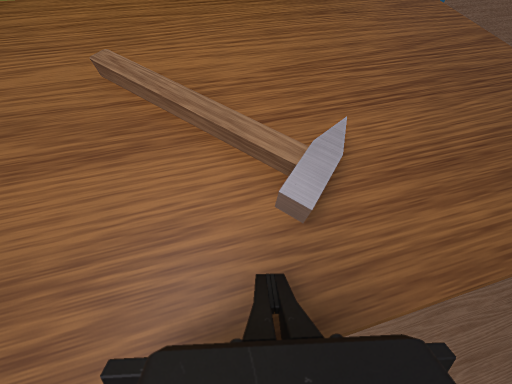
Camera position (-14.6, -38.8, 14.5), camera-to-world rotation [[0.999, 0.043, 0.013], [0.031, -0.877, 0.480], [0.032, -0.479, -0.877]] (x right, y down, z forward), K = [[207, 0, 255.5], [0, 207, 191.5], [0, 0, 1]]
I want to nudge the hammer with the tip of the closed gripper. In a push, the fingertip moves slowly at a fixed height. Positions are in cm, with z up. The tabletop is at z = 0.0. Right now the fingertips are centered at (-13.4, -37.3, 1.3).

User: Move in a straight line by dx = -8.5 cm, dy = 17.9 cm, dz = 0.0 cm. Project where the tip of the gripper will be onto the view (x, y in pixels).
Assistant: (184, 82)

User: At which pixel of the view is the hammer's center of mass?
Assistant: (292, 159)

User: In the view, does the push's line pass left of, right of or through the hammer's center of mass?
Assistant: Left of it

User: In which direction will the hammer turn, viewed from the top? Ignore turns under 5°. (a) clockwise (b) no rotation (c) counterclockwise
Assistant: a

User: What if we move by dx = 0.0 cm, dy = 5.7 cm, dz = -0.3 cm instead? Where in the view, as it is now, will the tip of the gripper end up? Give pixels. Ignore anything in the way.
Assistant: (269, 194)

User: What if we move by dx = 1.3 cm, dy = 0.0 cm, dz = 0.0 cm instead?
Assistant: (291, 277)
